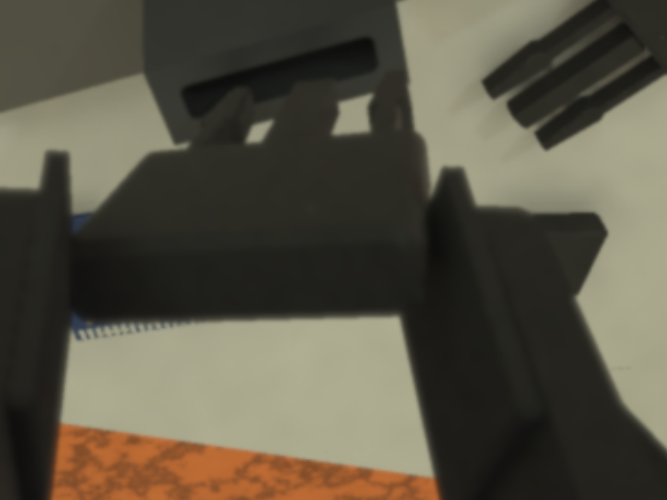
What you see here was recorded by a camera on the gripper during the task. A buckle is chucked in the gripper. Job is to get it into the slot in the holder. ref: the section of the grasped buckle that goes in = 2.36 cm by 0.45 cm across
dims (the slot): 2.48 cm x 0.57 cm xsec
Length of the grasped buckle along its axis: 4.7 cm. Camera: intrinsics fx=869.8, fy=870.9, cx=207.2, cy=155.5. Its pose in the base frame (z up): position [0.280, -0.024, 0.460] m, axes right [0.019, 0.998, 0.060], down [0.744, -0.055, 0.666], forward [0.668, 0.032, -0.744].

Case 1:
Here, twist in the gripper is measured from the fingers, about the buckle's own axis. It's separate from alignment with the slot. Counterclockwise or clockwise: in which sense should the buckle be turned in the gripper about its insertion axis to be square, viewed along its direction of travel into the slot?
Clockwise
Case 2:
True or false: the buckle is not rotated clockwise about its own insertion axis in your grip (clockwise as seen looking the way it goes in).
True
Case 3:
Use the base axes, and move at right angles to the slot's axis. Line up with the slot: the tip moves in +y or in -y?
-y
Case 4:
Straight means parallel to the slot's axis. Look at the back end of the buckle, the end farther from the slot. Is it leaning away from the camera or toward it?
Toward it
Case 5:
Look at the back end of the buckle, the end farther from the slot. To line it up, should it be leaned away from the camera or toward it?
Away
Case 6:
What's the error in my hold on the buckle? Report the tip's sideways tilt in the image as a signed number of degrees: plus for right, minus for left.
13°
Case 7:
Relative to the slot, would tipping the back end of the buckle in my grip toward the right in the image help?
Yes
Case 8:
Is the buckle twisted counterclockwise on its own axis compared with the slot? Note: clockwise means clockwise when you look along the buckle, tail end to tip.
No
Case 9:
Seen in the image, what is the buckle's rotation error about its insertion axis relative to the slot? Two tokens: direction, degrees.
clockwise 4
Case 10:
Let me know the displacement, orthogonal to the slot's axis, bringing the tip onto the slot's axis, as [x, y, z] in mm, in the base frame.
[0.1, -4.3, 0.0]
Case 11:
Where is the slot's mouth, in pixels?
(279, 79)
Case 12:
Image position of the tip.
(318, 96)
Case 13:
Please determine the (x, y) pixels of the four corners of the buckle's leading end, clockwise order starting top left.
(232, 88), (405, 69), (409, 105), (238, 122)
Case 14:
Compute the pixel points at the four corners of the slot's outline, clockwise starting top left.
(177, 87), (373, 33), (380, 70), (191, 121)
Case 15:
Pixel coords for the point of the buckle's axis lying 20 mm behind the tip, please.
(290, 154)
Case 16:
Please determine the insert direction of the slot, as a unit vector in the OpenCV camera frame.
[-0.06, -0.67, 0.74]
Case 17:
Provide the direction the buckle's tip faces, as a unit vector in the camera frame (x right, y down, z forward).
[0.26, -0.35, 0.90]
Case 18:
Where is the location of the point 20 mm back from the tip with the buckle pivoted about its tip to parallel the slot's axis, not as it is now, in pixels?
(348, 214)
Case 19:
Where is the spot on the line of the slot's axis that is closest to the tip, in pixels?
(283, 98)
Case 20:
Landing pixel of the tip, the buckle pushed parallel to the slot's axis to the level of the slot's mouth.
(313, 76)
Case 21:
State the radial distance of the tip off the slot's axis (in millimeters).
4
